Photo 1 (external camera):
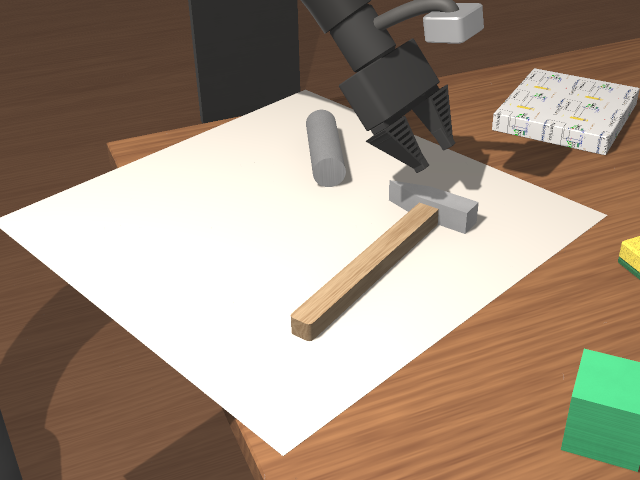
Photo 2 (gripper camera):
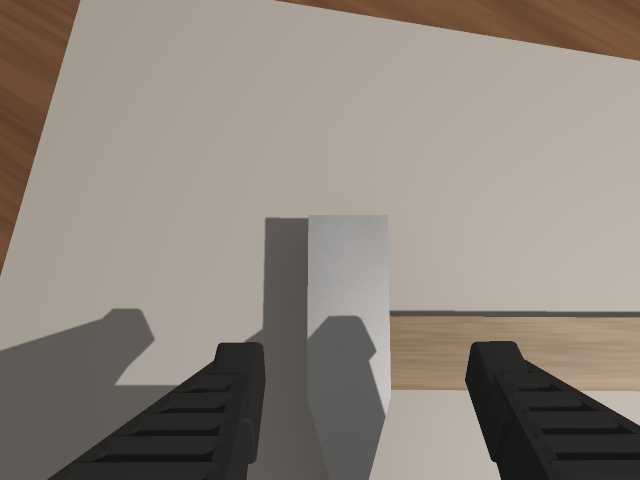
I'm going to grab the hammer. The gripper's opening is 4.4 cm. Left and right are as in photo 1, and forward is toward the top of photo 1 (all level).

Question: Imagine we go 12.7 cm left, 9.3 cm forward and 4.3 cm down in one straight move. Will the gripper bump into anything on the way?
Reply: Yes.
